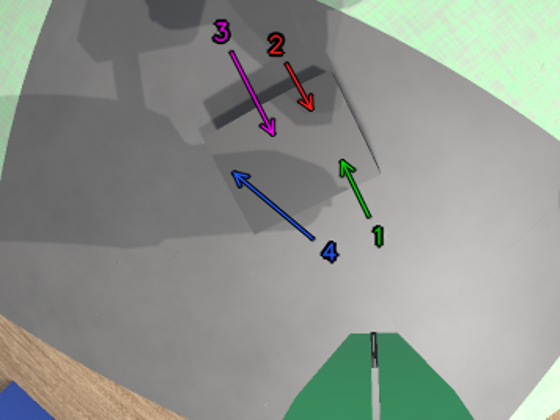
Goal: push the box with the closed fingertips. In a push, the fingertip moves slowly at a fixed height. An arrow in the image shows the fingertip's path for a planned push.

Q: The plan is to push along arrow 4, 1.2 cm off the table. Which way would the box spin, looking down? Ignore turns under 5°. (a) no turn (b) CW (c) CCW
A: b
